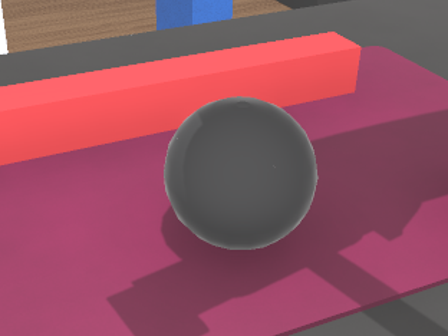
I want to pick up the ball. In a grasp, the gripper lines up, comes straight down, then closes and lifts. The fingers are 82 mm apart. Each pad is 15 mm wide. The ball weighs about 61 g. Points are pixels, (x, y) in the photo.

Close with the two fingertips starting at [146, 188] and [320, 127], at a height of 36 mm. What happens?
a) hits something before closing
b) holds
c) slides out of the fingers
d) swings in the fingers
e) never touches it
b
